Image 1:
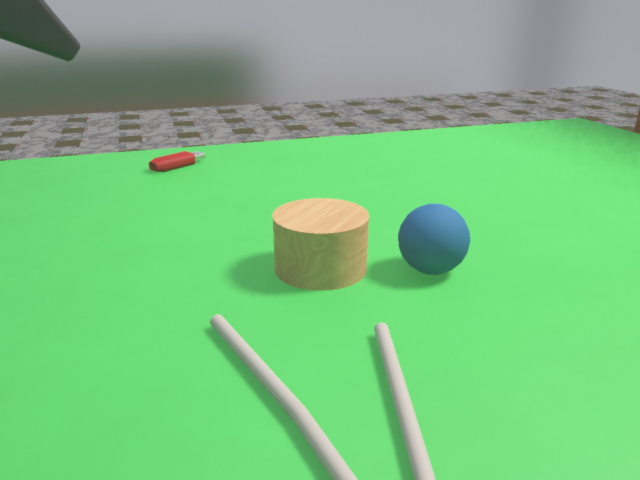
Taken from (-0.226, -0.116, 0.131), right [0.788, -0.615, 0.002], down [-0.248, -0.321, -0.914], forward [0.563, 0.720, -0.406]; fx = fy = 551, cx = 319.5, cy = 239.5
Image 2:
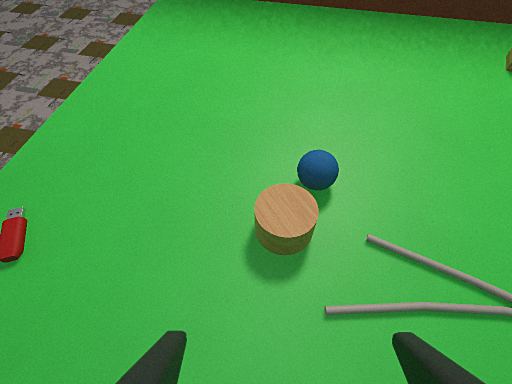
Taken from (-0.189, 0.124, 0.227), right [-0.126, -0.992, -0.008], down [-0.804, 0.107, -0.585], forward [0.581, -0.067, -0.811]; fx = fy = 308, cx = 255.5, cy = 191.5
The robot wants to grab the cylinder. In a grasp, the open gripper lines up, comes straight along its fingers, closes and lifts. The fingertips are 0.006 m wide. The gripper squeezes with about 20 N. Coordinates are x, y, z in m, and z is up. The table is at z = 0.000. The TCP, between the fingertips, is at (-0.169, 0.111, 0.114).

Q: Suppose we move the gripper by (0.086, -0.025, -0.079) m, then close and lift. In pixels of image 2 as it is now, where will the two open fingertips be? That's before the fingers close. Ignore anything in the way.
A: (243, 225) and (340, 226)

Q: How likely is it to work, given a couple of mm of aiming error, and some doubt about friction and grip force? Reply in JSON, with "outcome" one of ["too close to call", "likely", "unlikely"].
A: {"outcome": "unlikely"}
